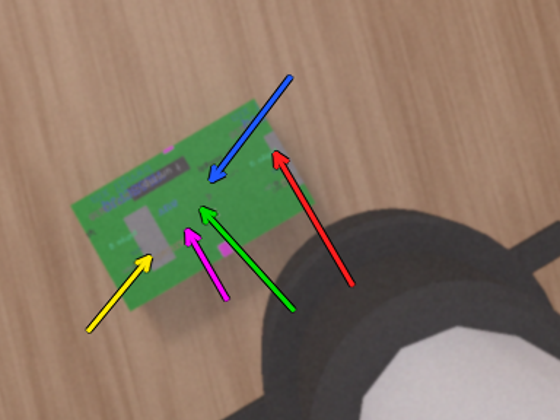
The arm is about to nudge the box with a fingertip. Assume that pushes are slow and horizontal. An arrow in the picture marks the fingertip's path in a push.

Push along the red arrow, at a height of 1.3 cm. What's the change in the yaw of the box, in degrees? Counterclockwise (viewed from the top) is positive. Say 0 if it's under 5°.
30
